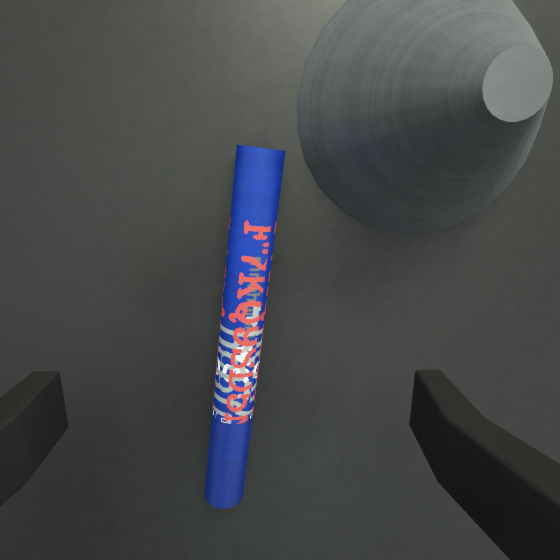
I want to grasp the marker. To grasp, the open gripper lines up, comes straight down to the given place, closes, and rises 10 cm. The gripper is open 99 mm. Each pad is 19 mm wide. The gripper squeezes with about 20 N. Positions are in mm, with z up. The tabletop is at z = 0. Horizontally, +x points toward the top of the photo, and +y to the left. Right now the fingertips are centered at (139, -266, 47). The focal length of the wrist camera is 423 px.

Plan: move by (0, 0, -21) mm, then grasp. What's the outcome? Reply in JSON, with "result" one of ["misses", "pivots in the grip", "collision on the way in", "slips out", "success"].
{"result": "misses"}

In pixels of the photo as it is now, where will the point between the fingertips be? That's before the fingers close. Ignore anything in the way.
(244, 364)

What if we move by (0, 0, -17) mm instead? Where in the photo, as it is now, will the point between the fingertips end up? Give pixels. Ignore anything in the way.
(243, 369)

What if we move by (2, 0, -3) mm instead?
(239, 387)
